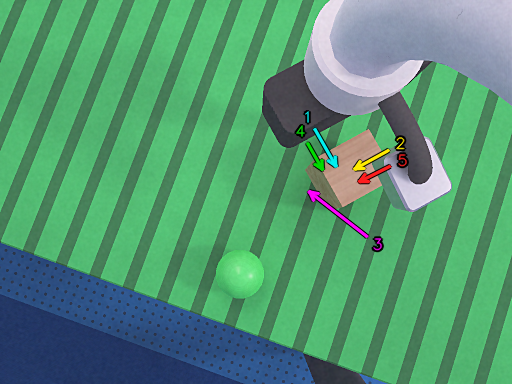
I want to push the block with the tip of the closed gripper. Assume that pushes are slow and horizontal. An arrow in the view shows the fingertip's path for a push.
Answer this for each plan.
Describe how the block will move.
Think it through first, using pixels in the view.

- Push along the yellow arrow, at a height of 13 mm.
Center of mass: (346, 173)
Path: (388, 150) to (355, 168)
The line of the push goes through the center of mass.
That leaves almost no lever to turn it.
Answer: It slides along with almost no turn.
